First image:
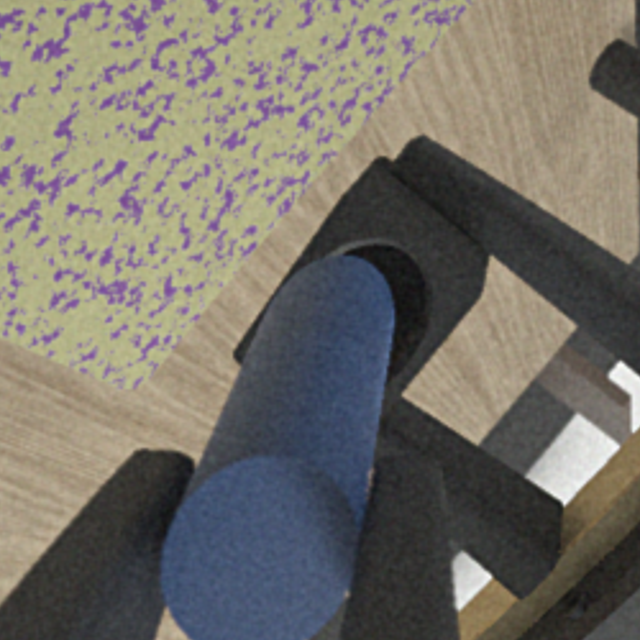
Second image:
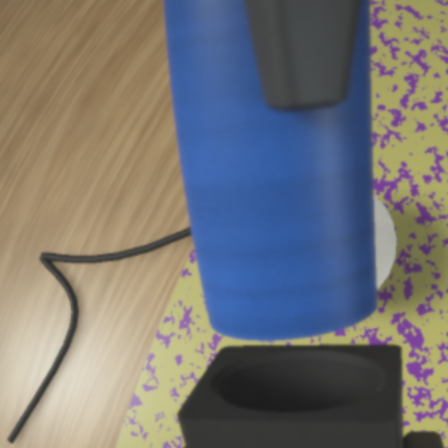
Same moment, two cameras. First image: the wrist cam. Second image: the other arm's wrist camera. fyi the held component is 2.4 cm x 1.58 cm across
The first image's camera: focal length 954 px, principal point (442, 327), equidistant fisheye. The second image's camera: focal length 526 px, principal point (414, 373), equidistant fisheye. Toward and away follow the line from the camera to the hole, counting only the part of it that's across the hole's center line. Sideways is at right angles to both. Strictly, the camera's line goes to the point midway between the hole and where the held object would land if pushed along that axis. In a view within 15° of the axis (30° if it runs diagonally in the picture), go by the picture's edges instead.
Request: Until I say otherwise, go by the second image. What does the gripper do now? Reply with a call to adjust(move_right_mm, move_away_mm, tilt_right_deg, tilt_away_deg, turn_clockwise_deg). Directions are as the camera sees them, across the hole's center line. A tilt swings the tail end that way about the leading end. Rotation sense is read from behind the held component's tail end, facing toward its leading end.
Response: adjust(-0.6, -2.2, 1, 6, 10)
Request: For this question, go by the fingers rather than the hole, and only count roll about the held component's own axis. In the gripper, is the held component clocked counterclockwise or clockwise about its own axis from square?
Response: Clockwise
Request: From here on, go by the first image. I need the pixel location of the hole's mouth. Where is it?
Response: (352, 324)
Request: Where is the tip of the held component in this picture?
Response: (323, 341)
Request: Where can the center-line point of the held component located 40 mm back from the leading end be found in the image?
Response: (263, 541)
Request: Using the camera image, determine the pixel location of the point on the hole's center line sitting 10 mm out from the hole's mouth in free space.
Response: (337, 353)
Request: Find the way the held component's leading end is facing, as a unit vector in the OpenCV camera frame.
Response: [0.02, -0.42, 0.91]
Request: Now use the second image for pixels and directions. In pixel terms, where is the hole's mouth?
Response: (296, 378)
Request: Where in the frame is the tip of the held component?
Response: (292, 310)
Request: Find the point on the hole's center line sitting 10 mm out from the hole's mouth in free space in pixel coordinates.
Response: (288, 314)
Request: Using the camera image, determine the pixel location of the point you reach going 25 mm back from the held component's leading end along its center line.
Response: (274, 132)
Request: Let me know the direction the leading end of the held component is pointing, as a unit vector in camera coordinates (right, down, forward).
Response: [0.00, 0.82, 0.58]
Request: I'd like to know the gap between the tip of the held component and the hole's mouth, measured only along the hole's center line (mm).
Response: 9.6 mm
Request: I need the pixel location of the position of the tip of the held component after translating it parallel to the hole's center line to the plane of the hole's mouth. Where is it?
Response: (299, 370)
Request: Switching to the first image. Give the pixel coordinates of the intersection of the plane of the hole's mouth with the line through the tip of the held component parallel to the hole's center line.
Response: (339, 313)
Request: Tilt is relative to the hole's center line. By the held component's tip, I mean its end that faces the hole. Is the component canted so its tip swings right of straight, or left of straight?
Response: Left
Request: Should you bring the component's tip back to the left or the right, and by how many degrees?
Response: The right, 6.0°
